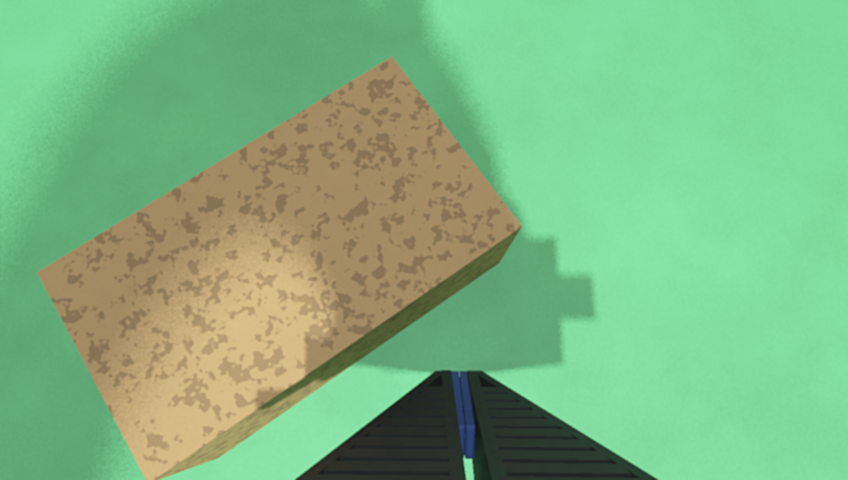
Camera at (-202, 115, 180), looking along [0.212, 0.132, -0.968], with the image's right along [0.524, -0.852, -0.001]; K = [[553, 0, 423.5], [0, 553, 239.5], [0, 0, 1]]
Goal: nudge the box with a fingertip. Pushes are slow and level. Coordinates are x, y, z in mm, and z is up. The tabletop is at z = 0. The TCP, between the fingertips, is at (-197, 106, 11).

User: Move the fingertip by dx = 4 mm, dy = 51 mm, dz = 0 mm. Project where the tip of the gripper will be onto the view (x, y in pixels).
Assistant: (322, 283)

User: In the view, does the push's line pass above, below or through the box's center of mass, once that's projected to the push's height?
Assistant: Through it

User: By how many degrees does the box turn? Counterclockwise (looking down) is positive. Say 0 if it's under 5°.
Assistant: 0
